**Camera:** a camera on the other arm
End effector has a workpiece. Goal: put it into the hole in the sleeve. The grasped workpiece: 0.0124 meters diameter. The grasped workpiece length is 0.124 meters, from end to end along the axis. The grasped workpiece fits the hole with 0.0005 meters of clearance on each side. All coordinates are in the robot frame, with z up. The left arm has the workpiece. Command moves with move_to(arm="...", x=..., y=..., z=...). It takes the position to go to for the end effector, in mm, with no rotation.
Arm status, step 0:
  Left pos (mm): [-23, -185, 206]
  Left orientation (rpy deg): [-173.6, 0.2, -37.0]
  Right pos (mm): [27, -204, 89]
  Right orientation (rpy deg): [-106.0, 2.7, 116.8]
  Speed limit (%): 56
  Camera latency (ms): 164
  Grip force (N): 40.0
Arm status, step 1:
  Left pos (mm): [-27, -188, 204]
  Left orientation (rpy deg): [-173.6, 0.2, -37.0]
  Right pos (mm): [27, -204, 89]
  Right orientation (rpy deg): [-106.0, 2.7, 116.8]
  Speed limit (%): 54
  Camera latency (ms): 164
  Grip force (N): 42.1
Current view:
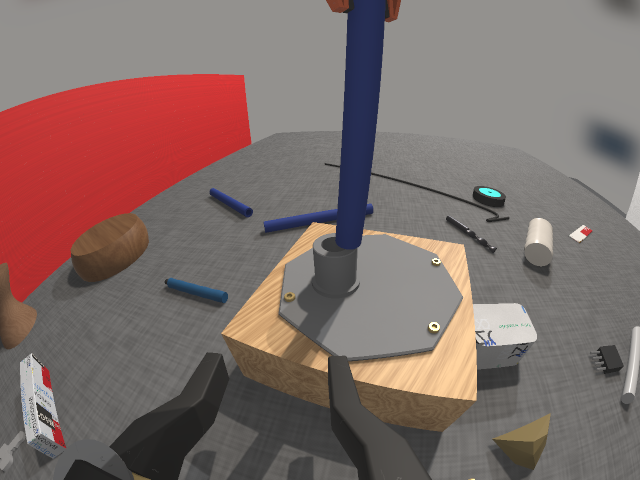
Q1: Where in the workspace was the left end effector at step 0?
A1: [-23, -185, 206]

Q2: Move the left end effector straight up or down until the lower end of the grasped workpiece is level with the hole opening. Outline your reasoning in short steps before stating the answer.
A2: Now at [-27, -188, 204]
Move by [0, 0, -2]
x: -27 + 0 = -27
y: -188 + 0 = -188
z: 204 - 2 = 202
=> move_to(arm="left", x=-27, y=-188, z=202)
